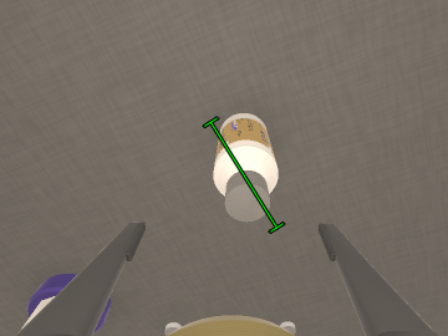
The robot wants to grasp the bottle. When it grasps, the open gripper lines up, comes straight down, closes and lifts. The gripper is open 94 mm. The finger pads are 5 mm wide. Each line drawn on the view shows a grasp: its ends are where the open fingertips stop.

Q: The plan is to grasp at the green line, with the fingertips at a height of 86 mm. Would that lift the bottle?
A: Yes
